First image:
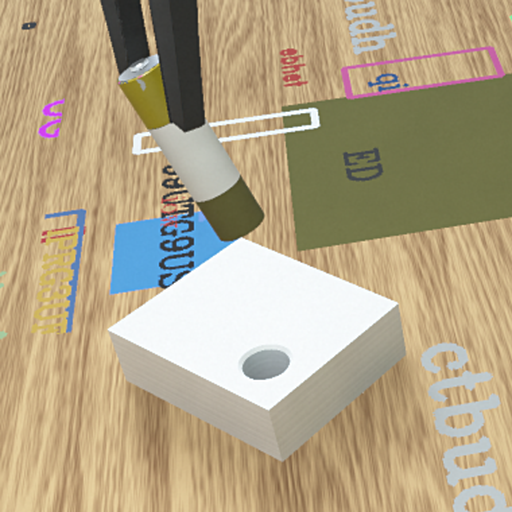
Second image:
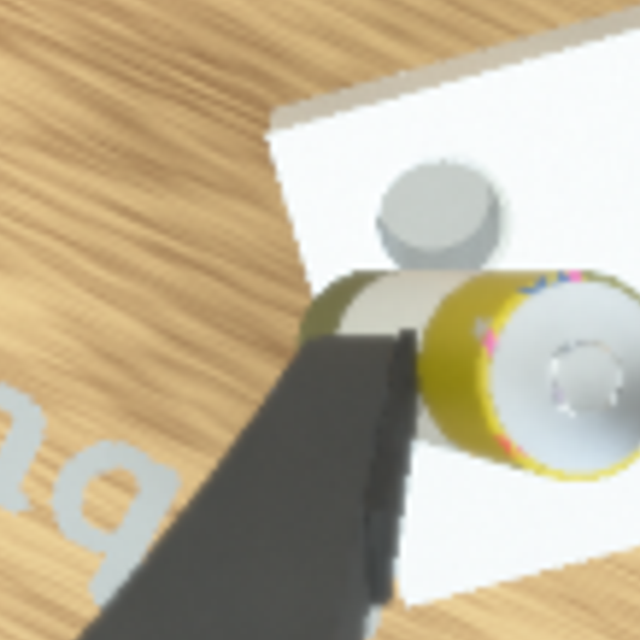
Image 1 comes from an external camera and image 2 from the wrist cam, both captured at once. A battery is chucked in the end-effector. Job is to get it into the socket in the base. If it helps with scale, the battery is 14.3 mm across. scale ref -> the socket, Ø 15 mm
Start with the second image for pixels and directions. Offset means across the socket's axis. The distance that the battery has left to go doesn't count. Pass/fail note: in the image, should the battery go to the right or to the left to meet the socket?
To the right
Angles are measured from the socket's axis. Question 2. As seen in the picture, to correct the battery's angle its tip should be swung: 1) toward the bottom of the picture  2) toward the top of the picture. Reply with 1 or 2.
2
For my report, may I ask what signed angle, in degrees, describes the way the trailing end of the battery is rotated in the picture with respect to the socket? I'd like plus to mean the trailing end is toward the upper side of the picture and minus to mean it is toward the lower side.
+12°
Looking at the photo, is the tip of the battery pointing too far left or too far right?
It's pointing too far left.
